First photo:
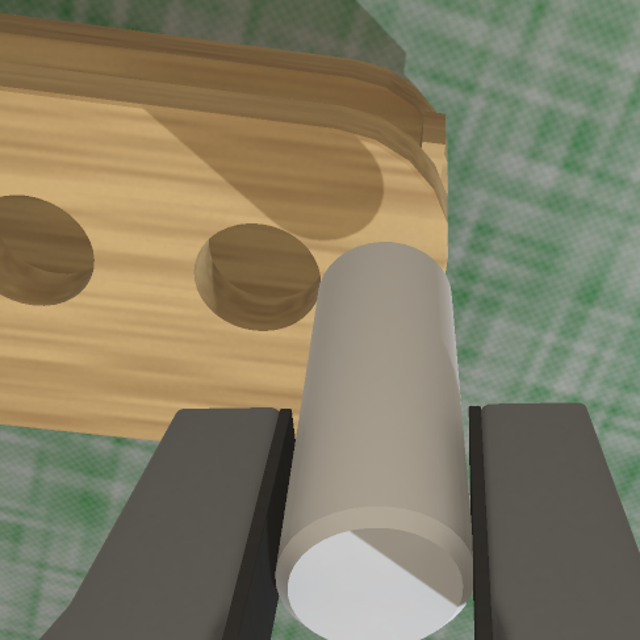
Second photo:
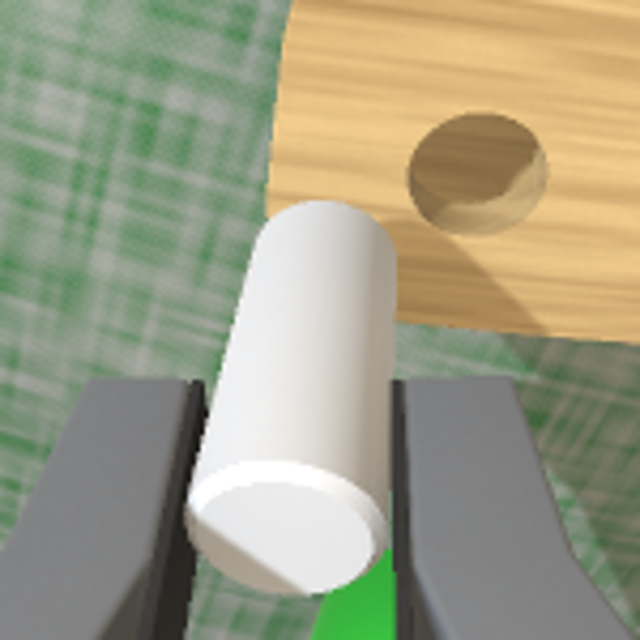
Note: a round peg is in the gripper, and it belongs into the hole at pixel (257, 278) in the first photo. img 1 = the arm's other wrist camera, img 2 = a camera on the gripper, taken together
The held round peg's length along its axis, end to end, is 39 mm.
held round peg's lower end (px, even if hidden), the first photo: (385, 294)
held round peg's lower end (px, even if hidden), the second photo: (325, 258)
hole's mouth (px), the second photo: (478, 177)
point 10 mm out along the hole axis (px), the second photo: (487, 222)
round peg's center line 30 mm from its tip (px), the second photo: (296, 455)
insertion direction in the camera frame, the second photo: [0.00, -0.43, 0.90]
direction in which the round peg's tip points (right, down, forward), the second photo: [0.05, -0.42, 0.91]
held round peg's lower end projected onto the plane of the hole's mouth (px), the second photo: (328, 210)
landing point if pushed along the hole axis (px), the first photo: (390, 249)

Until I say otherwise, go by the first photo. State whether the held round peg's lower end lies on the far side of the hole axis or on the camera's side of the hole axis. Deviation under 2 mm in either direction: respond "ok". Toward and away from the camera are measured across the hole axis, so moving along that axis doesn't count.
camera's side

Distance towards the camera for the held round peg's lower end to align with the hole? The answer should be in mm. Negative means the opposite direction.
-8.6

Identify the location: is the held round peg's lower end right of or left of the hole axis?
right

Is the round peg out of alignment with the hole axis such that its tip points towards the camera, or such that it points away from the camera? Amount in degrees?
towards, 0.1°

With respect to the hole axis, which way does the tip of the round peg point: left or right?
left

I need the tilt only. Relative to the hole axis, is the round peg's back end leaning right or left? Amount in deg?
right, 2.7°
